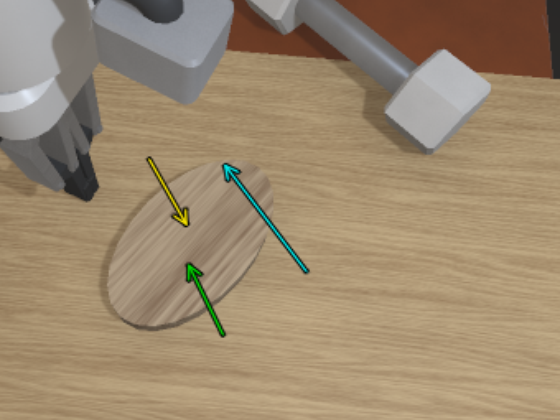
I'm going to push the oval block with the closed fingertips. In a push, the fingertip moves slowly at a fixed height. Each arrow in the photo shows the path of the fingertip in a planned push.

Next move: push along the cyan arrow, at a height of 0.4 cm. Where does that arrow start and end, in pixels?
From (306, 271) to (225, 165)

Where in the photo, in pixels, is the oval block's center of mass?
(193, 242)

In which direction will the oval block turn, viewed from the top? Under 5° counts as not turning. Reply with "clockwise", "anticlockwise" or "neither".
anticlockwise
